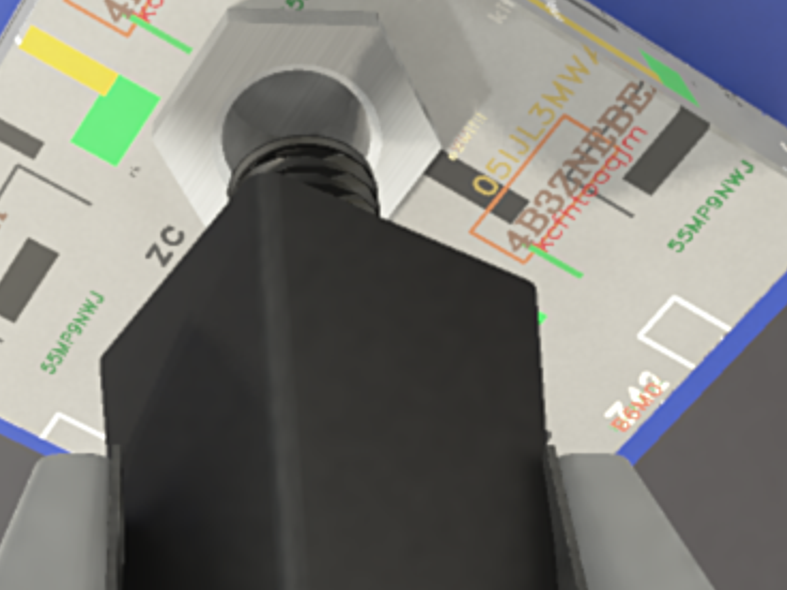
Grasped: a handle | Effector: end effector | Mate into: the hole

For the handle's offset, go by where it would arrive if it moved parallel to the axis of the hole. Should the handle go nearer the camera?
No
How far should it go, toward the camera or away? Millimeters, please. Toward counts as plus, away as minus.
-1.7 mm
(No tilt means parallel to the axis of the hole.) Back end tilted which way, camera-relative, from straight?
Away from the camera.
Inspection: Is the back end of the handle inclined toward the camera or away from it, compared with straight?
The back end is inclined 17° away from the camera.
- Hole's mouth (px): [296, 143]
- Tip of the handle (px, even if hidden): [301, 186]
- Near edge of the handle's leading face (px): [297, 135]
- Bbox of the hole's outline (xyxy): [221, 74, 371, 209]
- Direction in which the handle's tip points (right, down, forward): [0.00, -0.73, 0.68]
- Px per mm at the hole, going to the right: 8.8
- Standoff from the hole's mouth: 14.2 mm
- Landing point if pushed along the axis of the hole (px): [296, 129]
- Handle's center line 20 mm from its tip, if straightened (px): [310, 282]
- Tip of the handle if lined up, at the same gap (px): [301, 200]
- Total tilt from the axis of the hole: 17 degrees
